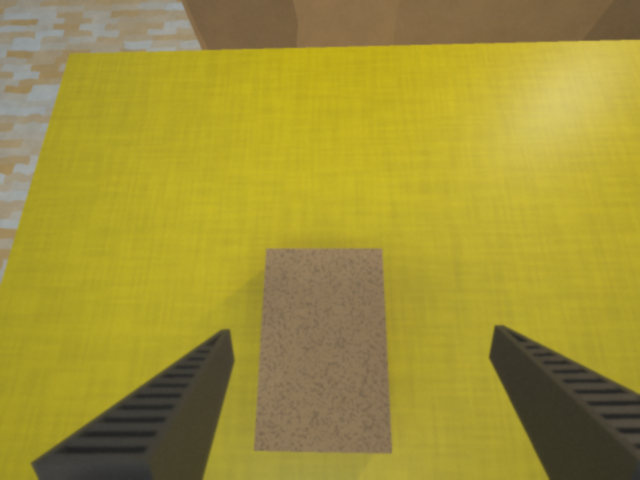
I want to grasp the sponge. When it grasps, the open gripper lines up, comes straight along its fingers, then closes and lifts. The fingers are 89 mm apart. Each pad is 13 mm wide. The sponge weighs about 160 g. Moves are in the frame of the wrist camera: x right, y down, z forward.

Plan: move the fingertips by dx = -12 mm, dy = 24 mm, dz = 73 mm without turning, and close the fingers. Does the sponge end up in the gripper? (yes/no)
yes
